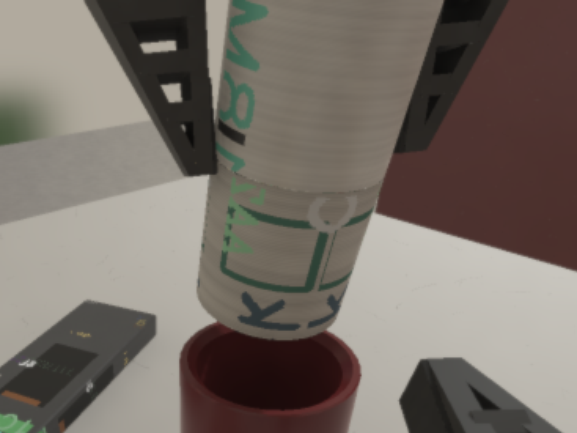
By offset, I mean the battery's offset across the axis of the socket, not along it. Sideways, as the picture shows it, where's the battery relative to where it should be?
Too far left
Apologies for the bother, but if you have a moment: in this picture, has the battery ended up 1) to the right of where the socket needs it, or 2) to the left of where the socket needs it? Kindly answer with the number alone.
2
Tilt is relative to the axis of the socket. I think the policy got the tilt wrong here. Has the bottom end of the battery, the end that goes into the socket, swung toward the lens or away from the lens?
away
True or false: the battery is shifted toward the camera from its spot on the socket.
False
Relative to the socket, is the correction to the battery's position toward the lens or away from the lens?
Toward the lens
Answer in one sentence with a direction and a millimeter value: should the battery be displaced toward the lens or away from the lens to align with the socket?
It should be displaced 8.4 mm toward the lens.
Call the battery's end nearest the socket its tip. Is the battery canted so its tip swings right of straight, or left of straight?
Left
